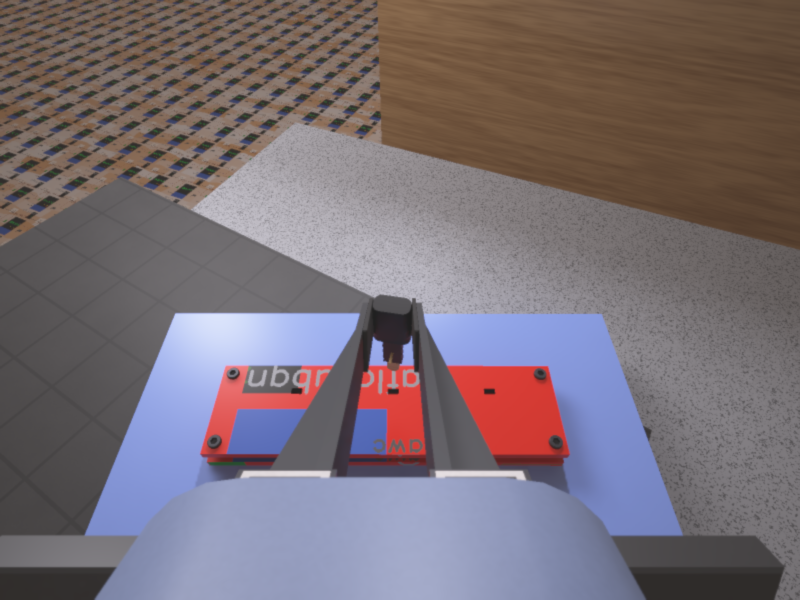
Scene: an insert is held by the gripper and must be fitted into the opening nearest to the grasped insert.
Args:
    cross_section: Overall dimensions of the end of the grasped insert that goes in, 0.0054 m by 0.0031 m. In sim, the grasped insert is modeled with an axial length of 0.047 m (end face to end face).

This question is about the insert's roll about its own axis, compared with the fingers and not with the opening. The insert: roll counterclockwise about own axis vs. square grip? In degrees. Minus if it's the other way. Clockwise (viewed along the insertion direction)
-10

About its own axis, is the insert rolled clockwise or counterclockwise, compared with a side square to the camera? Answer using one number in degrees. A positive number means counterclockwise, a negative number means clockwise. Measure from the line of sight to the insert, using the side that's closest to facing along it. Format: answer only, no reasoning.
-12

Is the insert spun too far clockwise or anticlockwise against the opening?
clockwise

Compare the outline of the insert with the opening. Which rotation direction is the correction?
Counterclockwise

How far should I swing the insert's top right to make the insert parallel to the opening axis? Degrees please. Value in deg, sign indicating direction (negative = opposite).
0

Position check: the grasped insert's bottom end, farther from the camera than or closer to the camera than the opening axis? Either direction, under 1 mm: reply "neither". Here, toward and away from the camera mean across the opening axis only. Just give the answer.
Closer

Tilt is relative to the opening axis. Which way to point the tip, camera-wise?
Toward the camera.

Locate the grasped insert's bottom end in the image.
(393, 369)

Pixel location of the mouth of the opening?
(393, 391)

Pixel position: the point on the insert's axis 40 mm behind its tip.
(392, 316)

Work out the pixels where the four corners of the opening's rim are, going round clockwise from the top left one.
(387, 388), (398, 388), (398, 394), (387, 394)

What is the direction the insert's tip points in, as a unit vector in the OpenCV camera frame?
[0.00, 0.63, 0.78]

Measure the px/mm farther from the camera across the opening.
1.8

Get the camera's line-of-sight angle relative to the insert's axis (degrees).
30 degrees

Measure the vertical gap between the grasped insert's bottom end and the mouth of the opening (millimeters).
28 mm

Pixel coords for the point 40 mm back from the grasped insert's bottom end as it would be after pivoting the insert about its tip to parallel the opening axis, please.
(392, 313)

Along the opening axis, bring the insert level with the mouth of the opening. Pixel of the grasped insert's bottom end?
(393, 400)

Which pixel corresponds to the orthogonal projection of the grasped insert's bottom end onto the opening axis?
(392, 360)

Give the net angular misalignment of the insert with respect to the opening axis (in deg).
2 degrees
